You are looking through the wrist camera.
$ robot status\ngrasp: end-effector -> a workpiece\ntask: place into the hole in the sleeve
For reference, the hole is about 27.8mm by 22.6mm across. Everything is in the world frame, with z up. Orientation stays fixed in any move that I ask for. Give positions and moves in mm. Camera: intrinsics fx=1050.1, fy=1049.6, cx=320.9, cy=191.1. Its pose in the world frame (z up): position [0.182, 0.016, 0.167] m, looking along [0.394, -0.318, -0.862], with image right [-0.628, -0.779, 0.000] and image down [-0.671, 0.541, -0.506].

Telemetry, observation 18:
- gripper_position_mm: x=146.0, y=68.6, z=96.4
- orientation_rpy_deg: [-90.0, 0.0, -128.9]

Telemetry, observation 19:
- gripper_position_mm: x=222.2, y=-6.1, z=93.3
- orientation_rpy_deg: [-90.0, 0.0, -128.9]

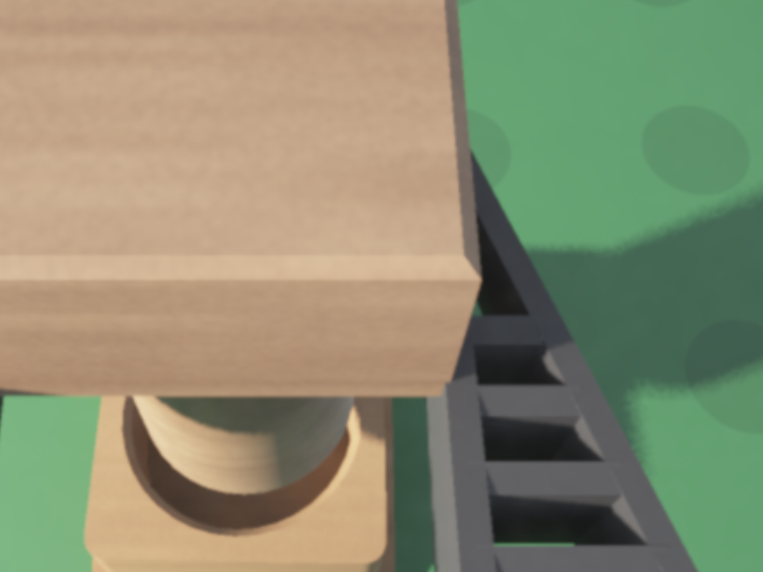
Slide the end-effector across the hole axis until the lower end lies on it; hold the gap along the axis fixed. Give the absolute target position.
x=223.5, y=-5.3, z=93.3
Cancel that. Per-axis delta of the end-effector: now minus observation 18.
x=76.2, y=-74.7, z=-3.1
